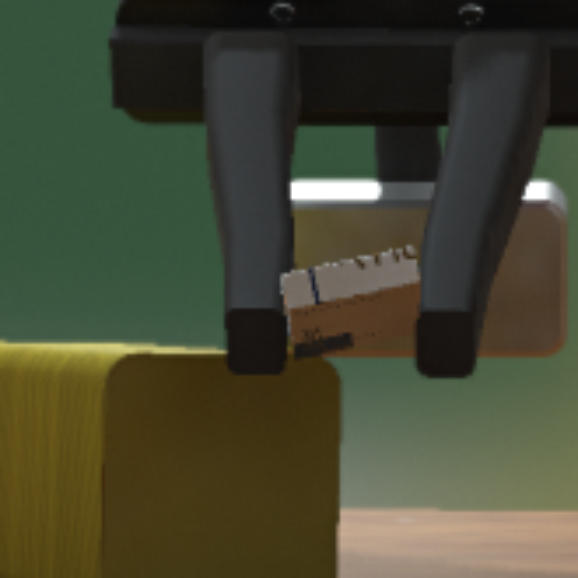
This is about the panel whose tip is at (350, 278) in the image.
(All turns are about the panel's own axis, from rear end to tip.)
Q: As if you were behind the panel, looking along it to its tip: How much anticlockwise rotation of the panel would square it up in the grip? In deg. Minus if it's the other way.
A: 13.5
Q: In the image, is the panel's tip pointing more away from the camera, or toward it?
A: toward
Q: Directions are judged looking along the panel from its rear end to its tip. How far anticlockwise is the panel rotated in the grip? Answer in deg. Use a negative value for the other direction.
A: -13.5
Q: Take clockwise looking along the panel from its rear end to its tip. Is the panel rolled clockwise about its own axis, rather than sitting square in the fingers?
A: yes
